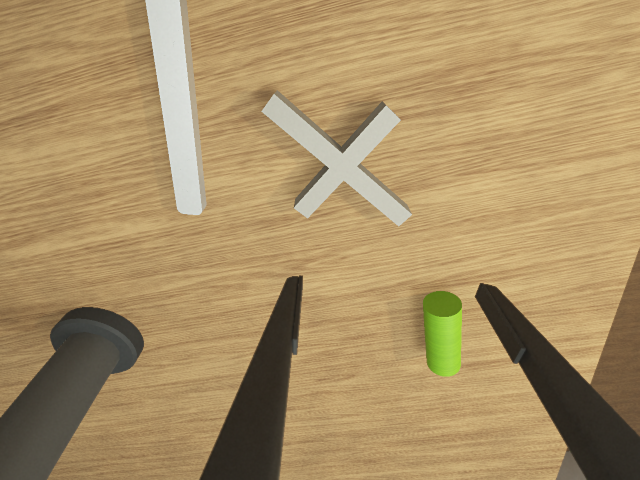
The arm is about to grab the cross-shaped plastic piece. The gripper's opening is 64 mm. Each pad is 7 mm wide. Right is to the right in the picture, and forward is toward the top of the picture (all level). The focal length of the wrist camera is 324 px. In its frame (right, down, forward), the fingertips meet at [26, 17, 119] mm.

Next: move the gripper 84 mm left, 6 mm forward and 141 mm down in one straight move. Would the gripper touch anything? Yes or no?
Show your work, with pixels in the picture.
Path of the gripper's tip: [390, 285] to [242, 151]
Height above the table: 160 mm to 19 mm
Nothing is in the way.
Answer: No

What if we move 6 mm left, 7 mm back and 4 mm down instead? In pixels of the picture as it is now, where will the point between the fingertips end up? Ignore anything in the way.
[371, 292]

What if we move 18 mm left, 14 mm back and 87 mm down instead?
[333, 211]
